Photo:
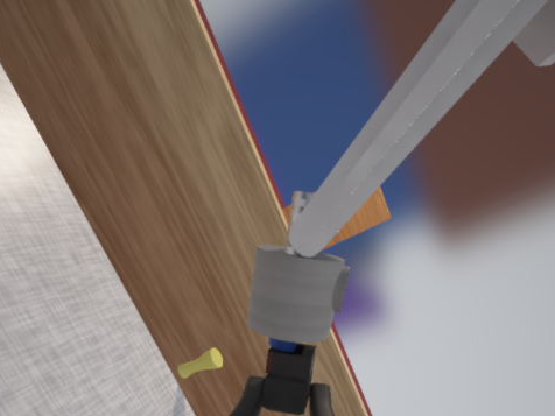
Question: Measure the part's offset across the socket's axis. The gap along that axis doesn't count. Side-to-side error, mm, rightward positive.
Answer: -2.9 mm

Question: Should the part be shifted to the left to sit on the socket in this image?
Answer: No

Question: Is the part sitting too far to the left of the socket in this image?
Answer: Yes

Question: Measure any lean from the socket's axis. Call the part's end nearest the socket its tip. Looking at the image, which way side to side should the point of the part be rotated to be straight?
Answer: Right

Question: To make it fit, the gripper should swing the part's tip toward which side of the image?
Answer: Right

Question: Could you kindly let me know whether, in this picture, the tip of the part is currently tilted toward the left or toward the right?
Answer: The tip is tilted toward the left.
